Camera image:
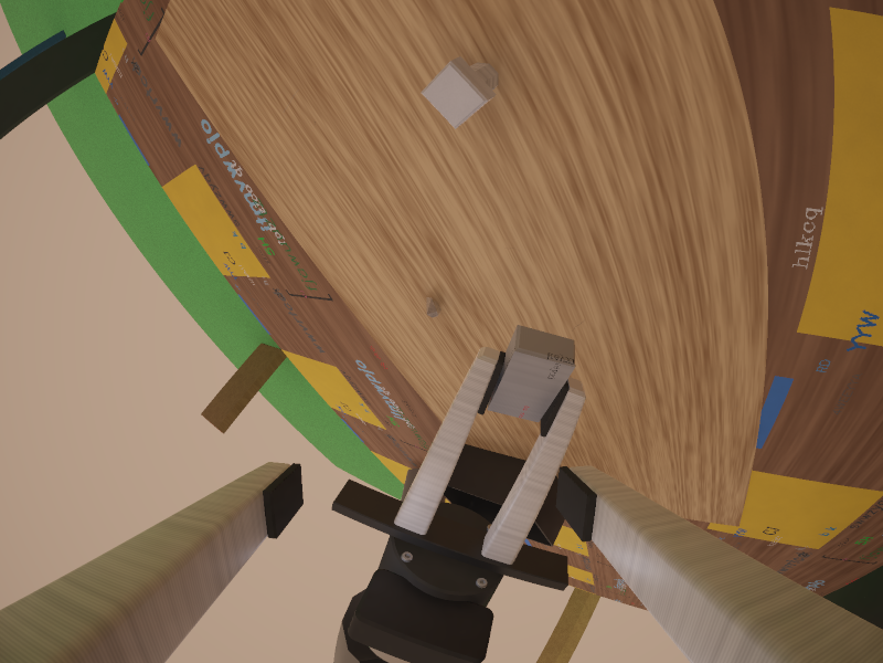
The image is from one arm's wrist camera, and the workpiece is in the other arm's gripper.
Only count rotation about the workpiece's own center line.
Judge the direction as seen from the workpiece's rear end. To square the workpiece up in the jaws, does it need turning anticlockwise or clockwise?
anticlockwise
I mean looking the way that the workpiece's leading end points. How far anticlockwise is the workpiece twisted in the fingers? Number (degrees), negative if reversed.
-7
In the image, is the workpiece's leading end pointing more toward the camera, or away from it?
toward
